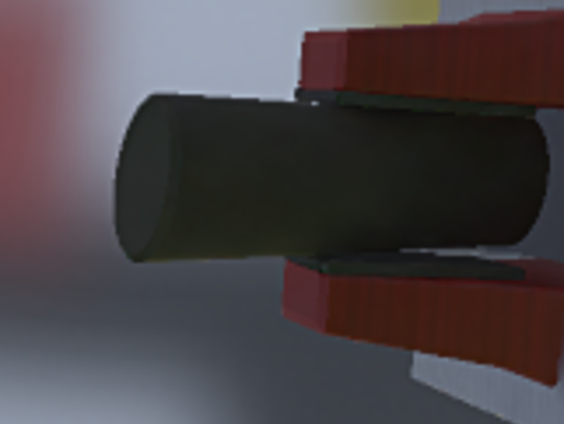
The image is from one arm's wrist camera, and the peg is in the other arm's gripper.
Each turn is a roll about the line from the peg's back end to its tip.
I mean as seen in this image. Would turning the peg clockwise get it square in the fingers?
no
